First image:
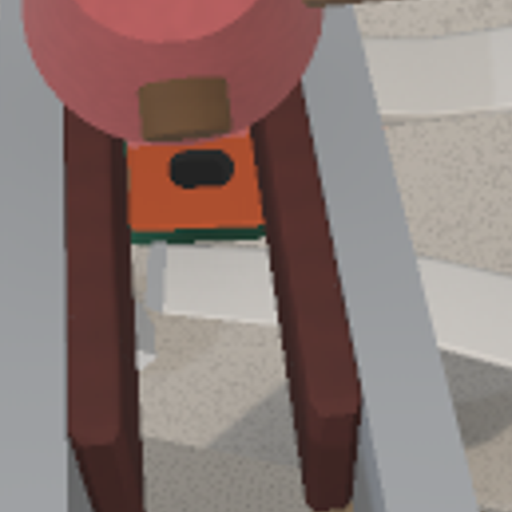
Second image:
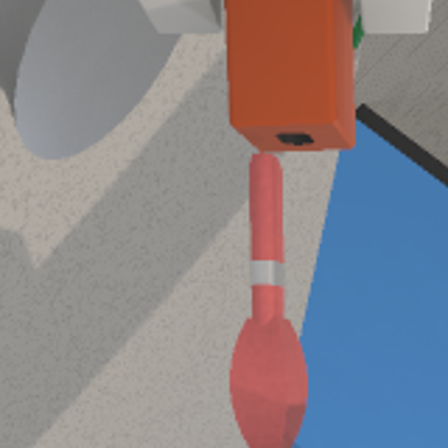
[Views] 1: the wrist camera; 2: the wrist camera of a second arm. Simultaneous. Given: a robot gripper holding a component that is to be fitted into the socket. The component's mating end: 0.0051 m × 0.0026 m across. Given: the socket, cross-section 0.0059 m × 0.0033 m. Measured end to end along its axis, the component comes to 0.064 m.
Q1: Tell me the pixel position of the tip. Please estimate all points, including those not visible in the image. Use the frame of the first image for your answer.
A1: x=187, y=131
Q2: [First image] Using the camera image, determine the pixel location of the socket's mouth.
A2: x=201, y=168
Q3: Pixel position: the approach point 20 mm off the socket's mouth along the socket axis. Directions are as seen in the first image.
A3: x=210, y=154
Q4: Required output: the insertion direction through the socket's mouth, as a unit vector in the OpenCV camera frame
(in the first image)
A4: [-0.06, 0.21, 0.97]
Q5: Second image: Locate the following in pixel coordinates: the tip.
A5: x=265, y=156
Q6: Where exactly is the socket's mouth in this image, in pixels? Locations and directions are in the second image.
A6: x=295, y=138
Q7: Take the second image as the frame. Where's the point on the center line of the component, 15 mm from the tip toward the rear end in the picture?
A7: x=268, y=313
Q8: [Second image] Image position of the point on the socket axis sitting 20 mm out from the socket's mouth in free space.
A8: x=301, y=348
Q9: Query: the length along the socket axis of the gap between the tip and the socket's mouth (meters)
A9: 0.0013
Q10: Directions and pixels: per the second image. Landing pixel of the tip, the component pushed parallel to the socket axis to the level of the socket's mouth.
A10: x=265, y=142
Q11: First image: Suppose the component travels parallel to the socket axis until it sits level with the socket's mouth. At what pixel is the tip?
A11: x=186, y=132
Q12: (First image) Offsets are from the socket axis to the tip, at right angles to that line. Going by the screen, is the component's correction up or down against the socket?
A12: The correction is down on the screen.
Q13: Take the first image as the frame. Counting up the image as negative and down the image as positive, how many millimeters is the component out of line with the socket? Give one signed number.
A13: -3.2 mm
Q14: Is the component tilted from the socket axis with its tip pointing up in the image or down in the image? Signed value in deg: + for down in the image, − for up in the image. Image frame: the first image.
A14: +1
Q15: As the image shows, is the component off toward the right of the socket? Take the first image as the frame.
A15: No
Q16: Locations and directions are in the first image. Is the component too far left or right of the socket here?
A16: left
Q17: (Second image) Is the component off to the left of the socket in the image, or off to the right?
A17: It's off to the left.
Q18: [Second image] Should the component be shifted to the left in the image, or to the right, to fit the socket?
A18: It should be shifted to the right.
